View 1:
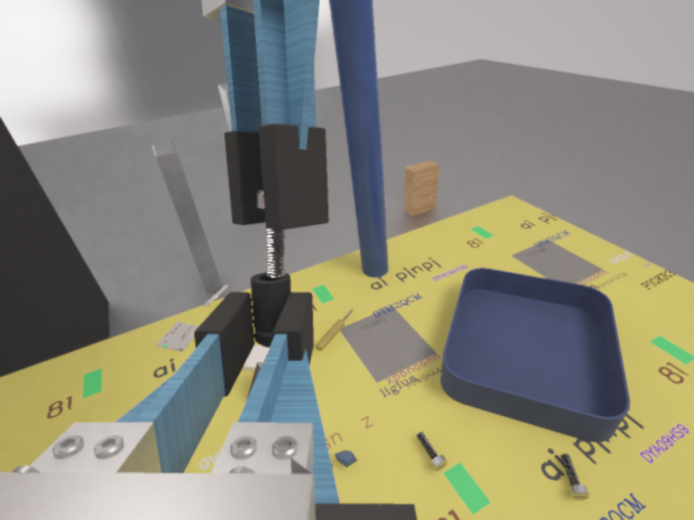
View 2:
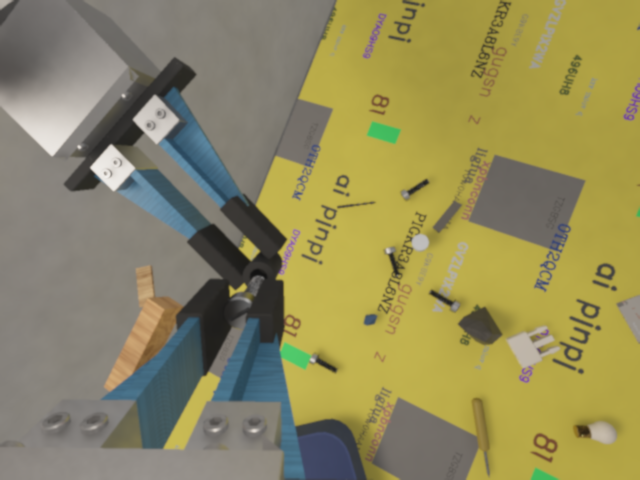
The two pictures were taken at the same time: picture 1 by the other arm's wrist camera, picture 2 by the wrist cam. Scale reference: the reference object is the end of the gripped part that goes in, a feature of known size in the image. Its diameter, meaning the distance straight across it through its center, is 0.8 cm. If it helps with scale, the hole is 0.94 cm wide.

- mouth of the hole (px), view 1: (270, 277)
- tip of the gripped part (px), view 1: (276, 275)
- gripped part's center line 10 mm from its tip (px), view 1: (275, 252)
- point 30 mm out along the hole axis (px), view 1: (266, 205)
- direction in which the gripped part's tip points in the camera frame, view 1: [-0.03, 0.97, 0.23]
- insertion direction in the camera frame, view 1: [0.01, 0.97, 0.26]
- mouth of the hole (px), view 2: (258, 277)
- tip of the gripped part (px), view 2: (258, 282)
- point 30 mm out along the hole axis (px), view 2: (243, 299)
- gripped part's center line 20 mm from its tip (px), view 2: (249, 299)
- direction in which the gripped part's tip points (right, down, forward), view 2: [0.06, -0.26, 0.96]
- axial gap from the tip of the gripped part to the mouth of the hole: 0.3 mm
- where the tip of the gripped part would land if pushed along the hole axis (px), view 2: (259, 282)
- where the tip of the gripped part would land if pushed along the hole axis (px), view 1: (276, 275)
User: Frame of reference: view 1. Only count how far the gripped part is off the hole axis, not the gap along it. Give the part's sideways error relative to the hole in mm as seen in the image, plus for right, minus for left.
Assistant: +2.3 mm
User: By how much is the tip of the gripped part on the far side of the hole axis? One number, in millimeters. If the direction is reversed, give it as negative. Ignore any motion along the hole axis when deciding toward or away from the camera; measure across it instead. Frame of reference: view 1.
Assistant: 1.8
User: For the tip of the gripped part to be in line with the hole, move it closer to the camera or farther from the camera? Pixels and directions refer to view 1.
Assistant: closer
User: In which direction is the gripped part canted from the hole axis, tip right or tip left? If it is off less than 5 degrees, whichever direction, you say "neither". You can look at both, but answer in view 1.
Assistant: neither
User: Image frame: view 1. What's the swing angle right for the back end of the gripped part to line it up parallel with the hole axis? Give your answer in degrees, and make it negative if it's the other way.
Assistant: -2.4
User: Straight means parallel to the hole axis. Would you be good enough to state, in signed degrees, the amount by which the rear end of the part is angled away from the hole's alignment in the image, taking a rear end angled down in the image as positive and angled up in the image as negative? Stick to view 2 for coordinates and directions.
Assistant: +2.4°
